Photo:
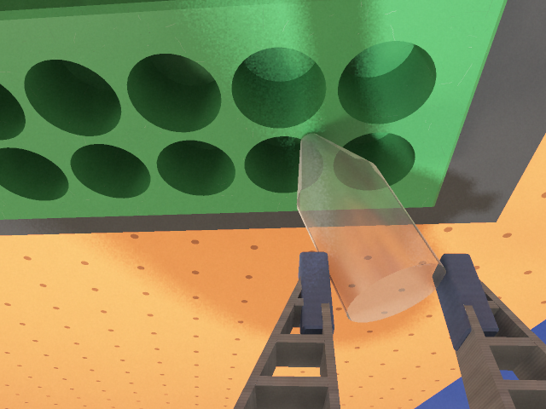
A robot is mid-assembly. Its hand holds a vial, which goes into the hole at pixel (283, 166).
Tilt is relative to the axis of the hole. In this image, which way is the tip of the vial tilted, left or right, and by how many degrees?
Left, 19 degrees

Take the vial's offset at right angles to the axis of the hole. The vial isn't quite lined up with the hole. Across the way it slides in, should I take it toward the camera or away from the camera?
away

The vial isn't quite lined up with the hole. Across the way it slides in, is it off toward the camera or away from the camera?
toward

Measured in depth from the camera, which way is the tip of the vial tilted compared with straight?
Toward the camera

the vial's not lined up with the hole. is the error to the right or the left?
to the right
